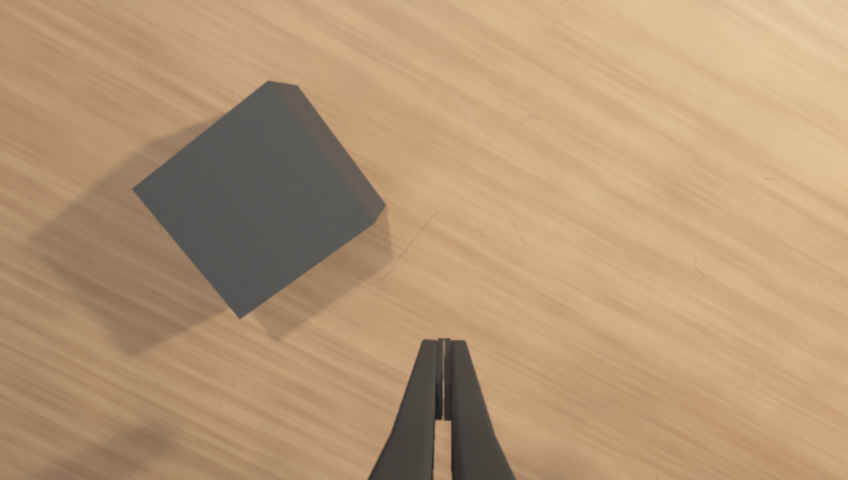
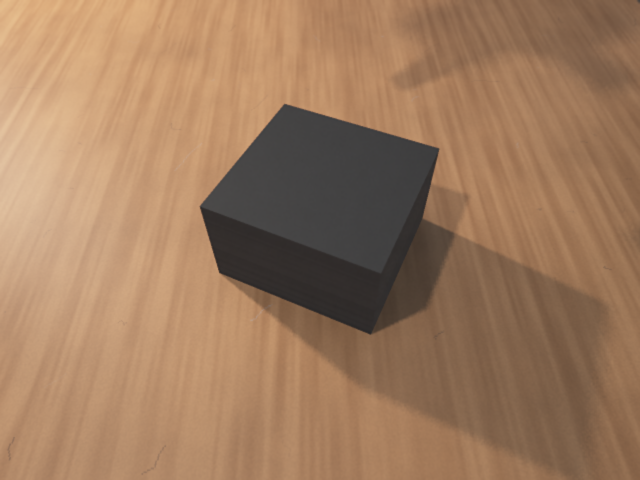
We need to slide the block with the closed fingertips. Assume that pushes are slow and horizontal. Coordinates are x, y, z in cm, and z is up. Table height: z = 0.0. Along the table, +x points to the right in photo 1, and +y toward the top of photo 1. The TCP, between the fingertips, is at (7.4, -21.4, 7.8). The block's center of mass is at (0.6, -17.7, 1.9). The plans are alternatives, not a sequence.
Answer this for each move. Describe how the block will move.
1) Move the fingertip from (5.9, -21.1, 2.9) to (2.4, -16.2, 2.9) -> It slides, and turns counterclockwise by about 40° (seen from above).
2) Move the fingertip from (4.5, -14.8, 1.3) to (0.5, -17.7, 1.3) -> It slides along with almost no turn.
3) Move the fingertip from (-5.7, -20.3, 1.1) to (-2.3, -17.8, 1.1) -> It slides, and turns clockwise by about 15° (seen from above).
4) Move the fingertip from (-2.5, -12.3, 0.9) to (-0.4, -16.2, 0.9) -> It slides along with almost no turn.
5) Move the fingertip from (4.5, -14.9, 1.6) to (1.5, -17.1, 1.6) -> It slides along with almost no turn.
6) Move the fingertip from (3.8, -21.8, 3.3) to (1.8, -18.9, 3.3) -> It slides along with almost no turn.
